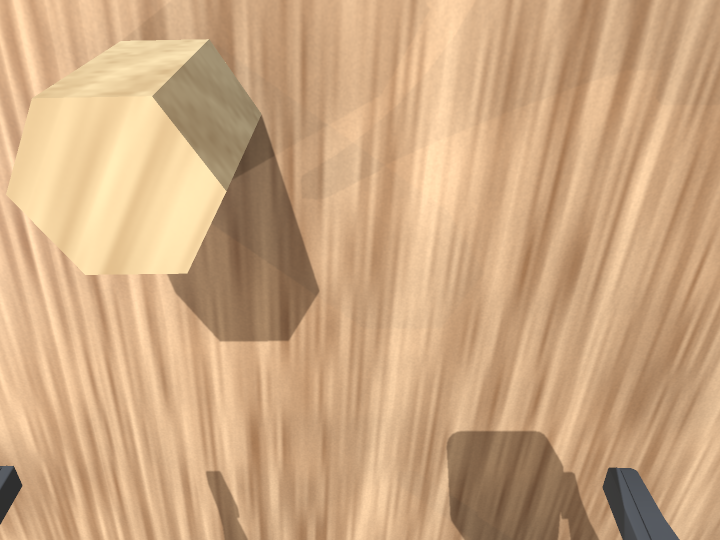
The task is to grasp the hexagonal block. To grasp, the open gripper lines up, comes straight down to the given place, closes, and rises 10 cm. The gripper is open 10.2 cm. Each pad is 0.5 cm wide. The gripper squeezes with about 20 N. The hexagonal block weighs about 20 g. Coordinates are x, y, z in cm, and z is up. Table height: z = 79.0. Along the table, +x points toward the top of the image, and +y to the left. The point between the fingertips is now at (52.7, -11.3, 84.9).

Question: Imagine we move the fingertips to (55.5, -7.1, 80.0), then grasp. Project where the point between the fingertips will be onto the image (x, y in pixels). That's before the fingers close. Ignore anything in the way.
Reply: (130, 206)

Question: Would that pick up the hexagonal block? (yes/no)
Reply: no

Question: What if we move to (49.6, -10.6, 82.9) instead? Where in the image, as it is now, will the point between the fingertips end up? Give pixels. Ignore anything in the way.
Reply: (292, 493)
